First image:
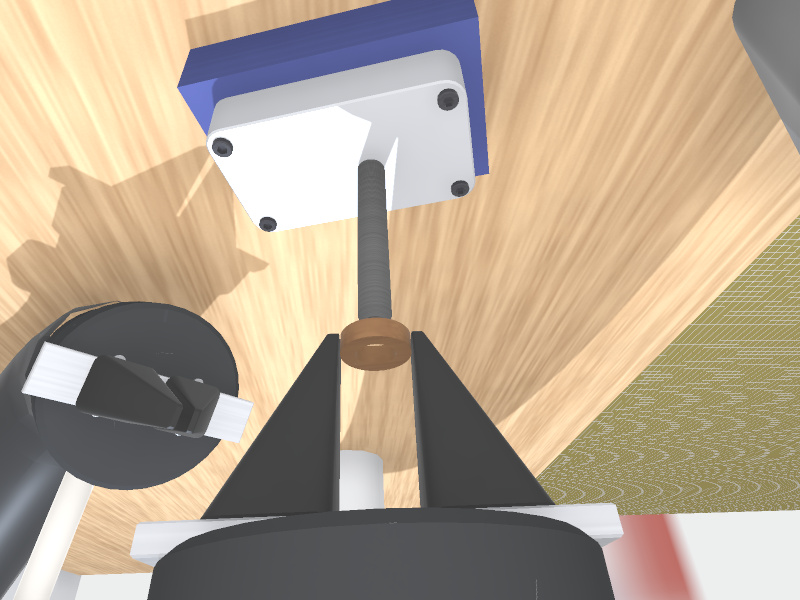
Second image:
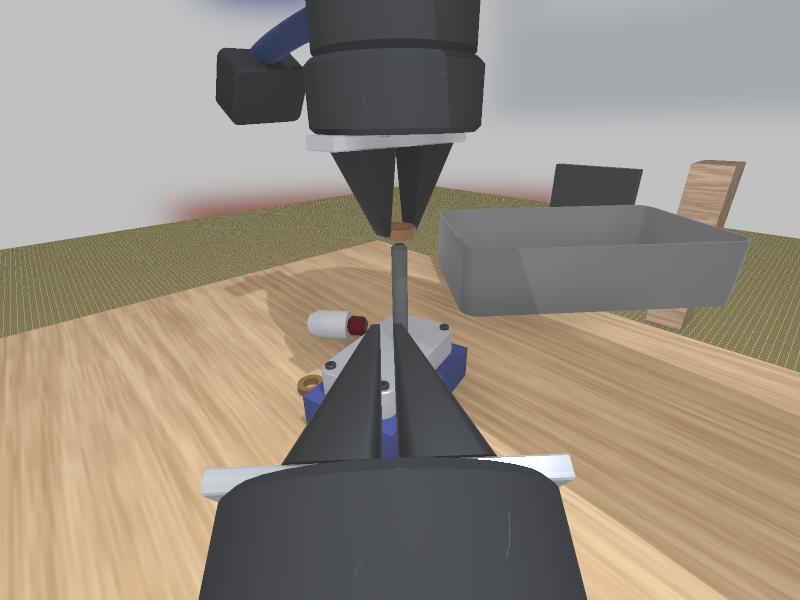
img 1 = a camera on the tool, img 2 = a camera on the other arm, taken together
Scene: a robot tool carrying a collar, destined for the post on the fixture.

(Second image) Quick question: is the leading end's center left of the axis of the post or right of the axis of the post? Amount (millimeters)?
left, 0.2 mm
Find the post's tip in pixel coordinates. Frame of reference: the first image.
(375, 321)
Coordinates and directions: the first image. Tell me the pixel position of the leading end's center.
(375, 335)
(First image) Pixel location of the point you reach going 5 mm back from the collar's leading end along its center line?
(375, 353)
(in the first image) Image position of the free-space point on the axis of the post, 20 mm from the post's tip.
(377, 393)
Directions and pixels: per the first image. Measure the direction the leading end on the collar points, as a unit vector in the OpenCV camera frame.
[-0.04, -0.82, 0.56]
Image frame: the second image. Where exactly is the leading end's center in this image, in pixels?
(398, 236)
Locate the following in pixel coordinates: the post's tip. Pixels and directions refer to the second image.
(399, 244)
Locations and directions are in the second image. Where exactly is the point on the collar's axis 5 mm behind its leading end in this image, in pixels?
(398, 226)
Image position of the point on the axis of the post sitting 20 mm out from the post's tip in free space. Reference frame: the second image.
(398, 206)
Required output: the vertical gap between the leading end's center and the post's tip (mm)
4.4 mm
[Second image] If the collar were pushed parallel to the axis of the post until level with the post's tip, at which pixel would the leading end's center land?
(398, 244)
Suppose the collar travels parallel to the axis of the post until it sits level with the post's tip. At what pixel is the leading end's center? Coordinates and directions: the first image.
(374, 321)
